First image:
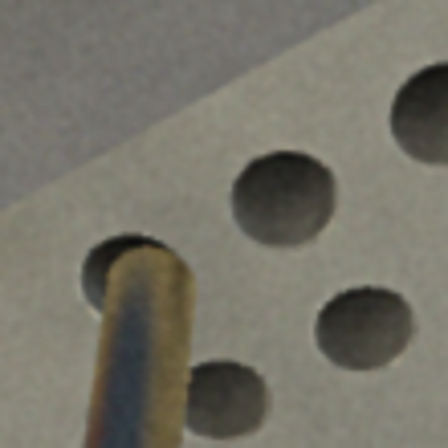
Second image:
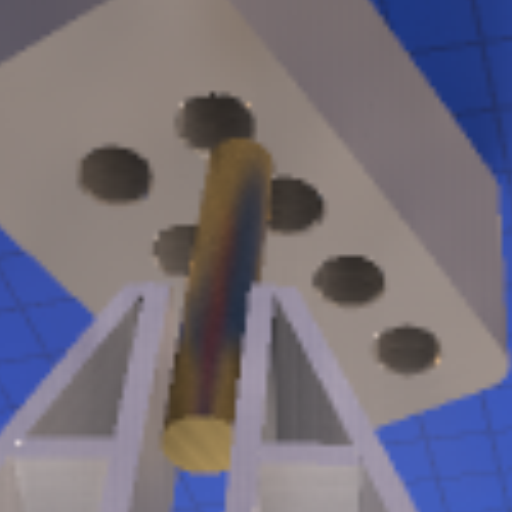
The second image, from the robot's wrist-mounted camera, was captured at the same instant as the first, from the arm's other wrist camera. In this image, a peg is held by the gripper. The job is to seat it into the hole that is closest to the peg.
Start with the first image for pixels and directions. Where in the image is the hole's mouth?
(132, 282)
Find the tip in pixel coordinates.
(152, 287)
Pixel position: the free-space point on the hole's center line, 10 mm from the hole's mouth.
(135, 362)
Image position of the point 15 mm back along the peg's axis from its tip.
(137, 411)
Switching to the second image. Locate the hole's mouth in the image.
(215, 125)
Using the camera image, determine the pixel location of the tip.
(240, 165)
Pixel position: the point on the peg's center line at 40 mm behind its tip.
(203, 433)
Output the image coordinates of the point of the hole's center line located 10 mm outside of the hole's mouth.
(205, 185)
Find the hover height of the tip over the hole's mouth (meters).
0.005 m
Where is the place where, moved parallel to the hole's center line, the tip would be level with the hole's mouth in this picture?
(244, 136)
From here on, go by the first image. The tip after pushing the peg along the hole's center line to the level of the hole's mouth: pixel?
(150, 248)
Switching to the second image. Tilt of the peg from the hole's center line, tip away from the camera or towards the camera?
away
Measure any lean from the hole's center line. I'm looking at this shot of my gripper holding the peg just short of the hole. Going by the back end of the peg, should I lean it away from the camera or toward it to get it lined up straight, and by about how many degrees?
Away from the camera, 6°
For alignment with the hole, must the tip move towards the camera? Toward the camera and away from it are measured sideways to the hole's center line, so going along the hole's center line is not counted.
yes
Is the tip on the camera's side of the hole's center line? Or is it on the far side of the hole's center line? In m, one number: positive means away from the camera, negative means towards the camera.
0.001
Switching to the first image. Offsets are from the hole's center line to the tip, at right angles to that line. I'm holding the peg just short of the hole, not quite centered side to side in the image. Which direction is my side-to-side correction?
Leftward.
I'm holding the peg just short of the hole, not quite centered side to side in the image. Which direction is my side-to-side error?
Rightward.
